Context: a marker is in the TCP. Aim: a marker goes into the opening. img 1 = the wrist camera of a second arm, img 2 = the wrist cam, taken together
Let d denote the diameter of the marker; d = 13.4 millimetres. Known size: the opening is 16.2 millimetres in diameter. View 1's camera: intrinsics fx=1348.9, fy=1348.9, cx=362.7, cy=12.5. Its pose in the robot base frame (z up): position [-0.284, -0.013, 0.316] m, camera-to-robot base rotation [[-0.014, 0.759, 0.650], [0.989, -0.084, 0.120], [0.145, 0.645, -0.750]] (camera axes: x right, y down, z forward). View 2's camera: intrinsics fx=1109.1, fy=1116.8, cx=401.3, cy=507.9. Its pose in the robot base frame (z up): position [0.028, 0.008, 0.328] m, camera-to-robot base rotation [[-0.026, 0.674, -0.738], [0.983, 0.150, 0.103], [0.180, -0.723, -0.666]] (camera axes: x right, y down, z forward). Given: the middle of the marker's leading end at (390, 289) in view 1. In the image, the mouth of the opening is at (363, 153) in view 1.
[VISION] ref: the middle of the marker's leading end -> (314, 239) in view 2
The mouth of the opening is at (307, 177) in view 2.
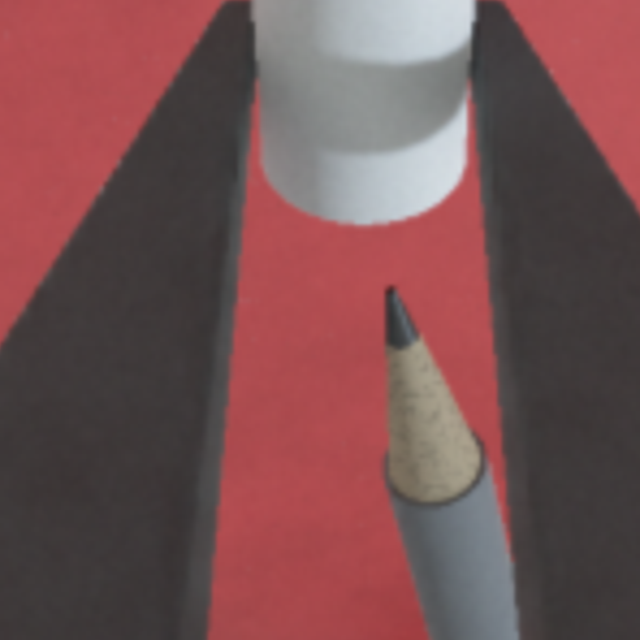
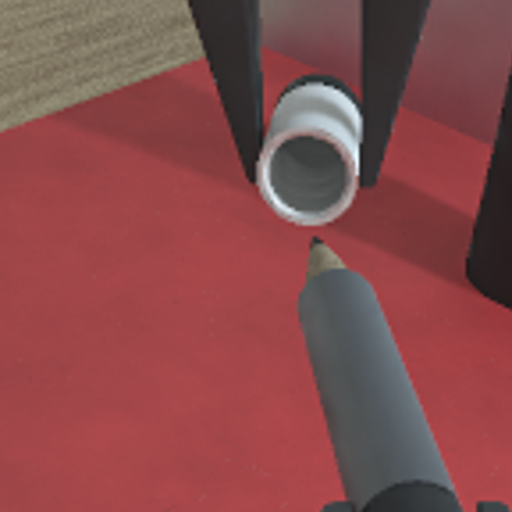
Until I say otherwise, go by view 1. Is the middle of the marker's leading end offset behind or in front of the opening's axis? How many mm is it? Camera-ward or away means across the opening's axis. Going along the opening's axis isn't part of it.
3.3 mm behind
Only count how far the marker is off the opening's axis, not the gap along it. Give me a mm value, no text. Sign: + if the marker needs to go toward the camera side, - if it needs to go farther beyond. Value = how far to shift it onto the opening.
3.3
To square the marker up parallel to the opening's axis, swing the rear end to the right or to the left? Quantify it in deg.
11 degrees left
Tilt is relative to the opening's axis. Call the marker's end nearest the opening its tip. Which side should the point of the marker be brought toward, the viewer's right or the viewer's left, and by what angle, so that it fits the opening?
The viewer's right, 11°
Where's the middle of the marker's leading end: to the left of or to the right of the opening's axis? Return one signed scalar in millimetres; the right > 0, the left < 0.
3.1
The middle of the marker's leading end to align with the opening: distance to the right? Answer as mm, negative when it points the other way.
-3.1
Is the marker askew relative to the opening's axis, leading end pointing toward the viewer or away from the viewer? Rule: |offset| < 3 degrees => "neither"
neither
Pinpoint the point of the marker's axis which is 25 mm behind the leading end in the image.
(427, 435)
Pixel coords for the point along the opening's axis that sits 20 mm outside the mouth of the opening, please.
(363, 291)
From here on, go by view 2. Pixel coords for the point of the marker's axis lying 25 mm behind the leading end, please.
(332, 293)
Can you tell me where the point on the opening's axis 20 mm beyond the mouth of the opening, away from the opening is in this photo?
(299, 215)
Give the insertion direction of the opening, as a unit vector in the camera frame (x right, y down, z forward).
[0.01, -0.60, 0.80]
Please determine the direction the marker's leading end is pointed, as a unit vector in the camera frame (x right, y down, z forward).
[-0.19, -0.56, 0.81]
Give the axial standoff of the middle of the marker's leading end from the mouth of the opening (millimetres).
23.3
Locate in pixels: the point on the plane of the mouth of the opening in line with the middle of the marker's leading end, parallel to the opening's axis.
(322, 193)
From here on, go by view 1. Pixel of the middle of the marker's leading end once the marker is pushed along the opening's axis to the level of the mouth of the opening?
(393, 132)
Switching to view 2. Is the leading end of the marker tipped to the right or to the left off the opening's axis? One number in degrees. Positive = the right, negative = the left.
-10
